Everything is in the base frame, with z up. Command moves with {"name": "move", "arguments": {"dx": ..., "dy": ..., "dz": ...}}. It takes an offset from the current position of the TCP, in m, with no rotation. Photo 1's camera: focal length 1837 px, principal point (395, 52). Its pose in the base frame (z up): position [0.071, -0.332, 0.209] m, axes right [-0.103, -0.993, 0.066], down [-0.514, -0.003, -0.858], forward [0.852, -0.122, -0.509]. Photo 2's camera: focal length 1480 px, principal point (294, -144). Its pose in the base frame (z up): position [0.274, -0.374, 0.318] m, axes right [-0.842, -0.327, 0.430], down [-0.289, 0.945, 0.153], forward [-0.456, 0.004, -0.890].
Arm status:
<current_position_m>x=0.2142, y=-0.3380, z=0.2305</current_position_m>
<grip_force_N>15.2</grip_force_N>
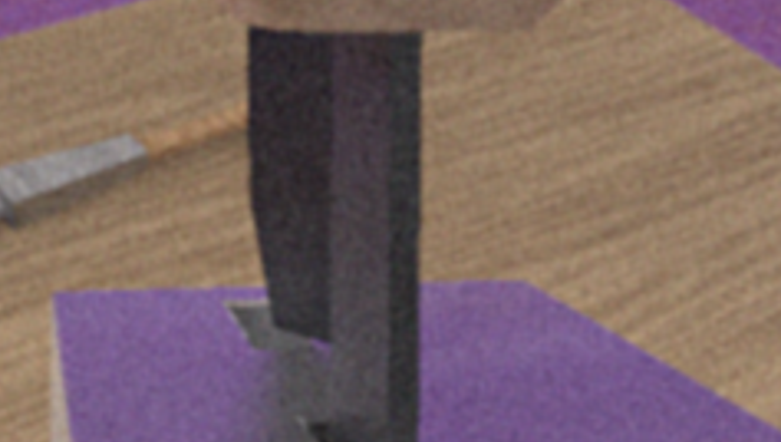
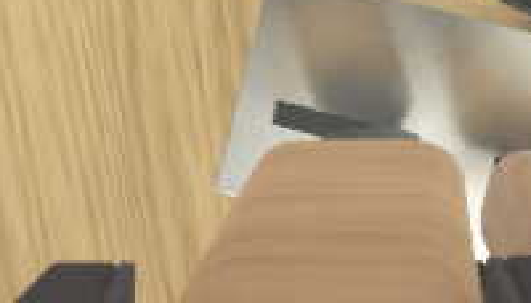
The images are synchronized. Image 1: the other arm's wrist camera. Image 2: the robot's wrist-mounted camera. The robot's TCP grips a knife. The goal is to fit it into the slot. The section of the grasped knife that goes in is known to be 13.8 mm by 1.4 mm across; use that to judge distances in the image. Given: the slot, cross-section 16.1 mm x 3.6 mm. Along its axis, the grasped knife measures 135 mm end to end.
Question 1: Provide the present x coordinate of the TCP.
0.2142
